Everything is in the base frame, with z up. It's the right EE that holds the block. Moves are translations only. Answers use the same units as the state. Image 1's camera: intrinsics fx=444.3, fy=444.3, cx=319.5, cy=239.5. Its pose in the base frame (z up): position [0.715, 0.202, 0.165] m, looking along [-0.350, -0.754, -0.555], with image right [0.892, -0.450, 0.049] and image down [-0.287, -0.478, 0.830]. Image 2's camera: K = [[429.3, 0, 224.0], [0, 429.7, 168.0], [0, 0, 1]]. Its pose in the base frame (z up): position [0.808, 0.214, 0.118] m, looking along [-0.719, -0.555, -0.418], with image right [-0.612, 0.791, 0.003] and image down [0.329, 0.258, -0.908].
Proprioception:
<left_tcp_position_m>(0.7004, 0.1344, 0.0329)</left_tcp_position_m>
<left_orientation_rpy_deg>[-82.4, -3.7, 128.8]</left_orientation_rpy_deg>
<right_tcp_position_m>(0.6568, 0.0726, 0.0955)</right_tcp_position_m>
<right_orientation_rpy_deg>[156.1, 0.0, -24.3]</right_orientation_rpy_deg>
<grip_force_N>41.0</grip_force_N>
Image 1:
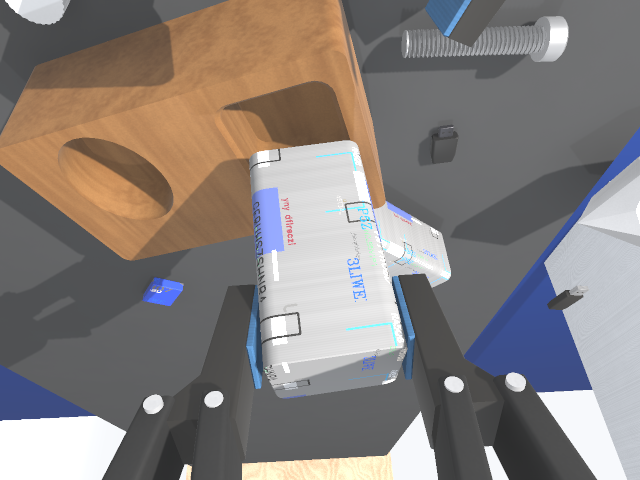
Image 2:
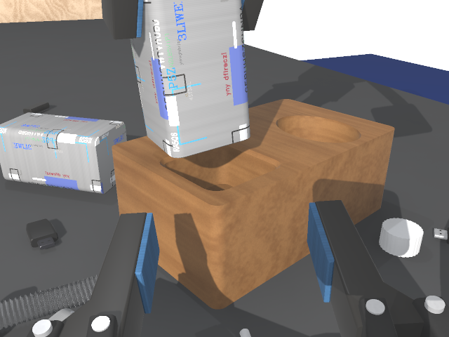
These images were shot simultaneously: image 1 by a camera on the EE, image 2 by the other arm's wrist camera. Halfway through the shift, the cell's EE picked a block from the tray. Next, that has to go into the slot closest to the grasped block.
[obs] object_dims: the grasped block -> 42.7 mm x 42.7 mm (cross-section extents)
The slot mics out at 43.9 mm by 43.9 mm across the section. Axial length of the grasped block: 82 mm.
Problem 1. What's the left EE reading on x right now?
0.7004 m
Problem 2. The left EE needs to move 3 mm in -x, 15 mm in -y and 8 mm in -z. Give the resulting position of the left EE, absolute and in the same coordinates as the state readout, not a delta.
(0.6974, 0.1194, 0.0249)
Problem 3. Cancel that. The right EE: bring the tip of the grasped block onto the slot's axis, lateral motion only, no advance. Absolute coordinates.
(0.6567, 0.0872, 0.0955)
